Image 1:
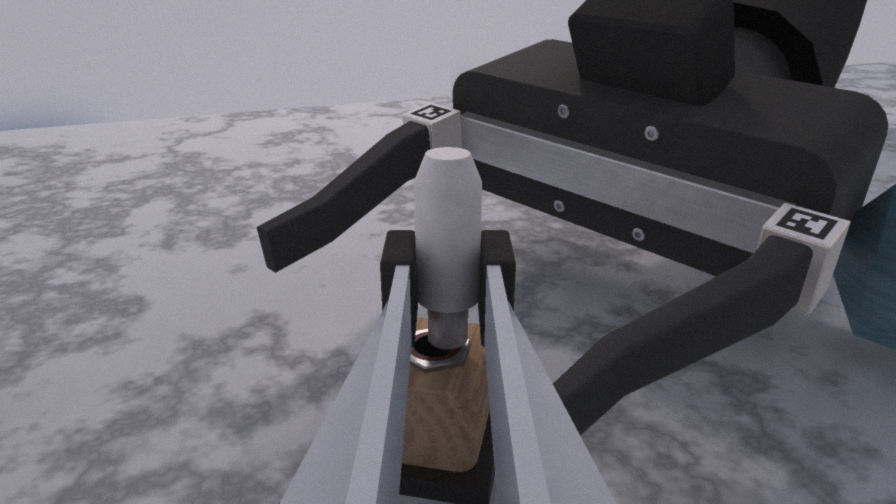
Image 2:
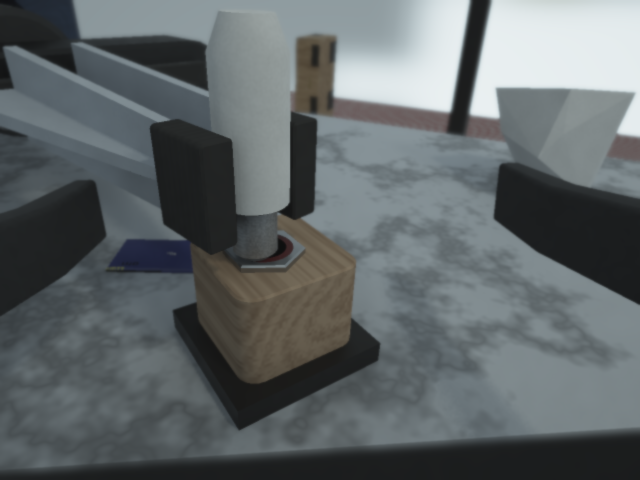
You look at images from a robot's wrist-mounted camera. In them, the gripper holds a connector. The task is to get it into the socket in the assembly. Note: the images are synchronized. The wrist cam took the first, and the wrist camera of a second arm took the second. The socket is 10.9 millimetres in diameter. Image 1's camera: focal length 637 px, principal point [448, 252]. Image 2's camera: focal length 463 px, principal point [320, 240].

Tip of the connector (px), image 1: [448, 342]
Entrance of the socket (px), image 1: [434, 345]
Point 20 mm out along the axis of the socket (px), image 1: [433, 278]
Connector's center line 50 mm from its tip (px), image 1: [448, 161]
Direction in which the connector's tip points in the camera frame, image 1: [0.00, 0.91, 0.42]
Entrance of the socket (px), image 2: [264, 246]
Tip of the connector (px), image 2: [255, 253]
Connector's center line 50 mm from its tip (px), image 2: [247, 22]
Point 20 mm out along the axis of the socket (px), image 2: [262, 169]
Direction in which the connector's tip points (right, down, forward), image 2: [-0.04, 0.87, 0.49]
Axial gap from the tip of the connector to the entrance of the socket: 0.2 mm
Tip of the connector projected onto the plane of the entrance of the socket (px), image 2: [255, 253]
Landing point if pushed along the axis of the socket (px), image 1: [448, 343]

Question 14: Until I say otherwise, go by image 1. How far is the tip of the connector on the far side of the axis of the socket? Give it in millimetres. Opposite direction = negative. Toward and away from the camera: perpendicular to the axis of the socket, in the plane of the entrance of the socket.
1.0

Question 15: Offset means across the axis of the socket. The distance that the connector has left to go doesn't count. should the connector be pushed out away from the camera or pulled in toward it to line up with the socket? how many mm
pulled in toward the camera, 1.0 mm

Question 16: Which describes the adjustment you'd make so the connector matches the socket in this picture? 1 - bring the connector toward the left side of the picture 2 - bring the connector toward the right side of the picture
1

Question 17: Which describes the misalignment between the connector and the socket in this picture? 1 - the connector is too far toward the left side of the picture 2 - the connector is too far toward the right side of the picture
2
